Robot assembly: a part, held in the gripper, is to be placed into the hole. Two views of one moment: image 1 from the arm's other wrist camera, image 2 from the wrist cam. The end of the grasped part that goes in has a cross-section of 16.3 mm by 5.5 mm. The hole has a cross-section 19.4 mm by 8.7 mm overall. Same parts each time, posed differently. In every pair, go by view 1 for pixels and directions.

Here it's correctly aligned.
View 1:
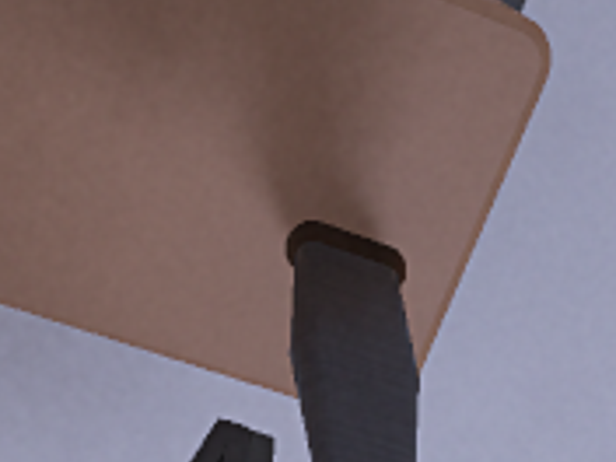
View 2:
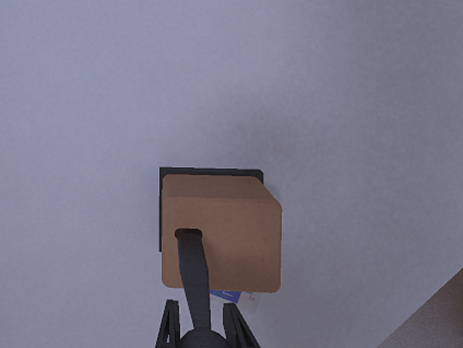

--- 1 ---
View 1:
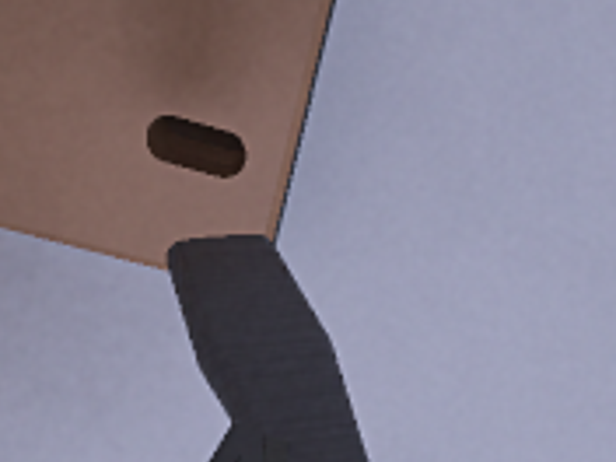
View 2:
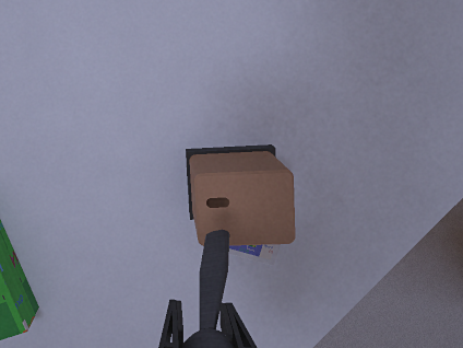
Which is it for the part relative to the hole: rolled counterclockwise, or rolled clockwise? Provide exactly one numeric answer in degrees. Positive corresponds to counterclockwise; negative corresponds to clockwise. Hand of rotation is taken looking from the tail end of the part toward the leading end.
16

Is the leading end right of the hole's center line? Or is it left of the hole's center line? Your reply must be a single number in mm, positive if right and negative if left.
7.1

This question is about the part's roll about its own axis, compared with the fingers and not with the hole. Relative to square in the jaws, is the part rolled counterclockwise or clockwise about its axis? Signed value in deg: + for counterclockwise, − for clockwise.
20

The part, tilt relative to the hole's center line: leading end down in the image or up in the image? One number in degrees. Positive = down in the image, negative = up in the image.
-5

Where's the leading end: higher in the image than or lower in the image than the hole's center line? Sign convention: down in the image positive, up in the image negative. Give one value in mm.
6.9
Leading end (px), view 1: (217, 247)
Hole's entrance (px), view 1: (196, 146)
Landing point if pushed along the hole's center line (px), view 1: (235, 184)
